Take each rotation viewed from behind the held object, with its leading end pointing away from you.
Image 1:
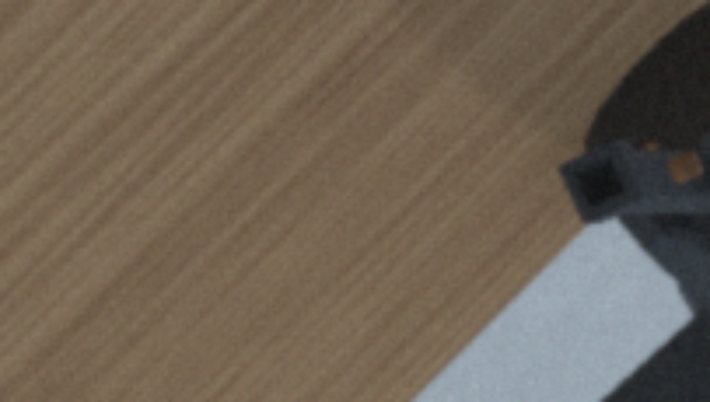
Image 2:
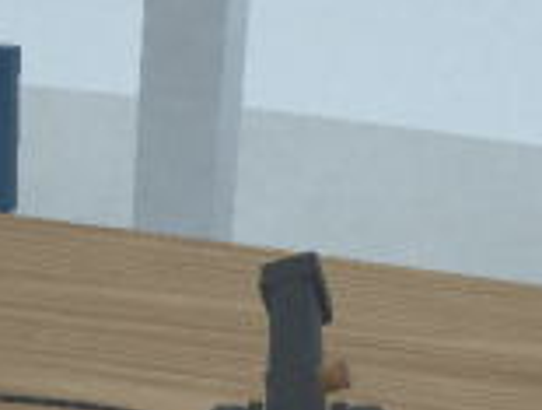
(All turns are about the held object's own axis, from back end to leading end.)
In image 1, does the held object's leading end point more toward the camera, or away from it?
toward
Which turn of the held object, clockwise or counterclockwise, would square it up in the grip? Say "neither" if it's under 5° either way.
clockwise
